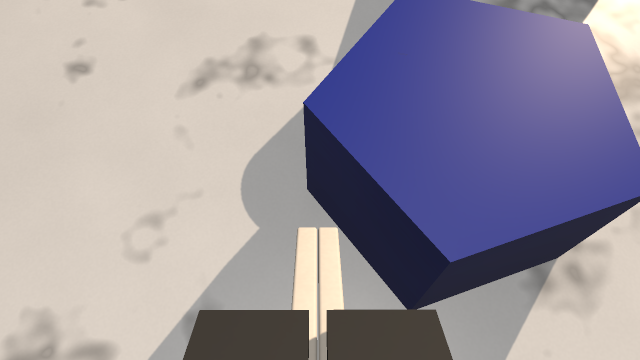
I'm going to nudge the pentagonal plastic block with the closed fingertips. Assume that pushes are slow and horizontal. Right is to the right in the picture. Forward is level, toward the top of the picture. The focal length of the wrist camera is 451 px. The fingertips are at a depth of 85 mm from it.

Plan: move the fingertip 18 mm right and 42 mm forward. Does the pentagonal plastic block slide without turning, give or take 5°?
No
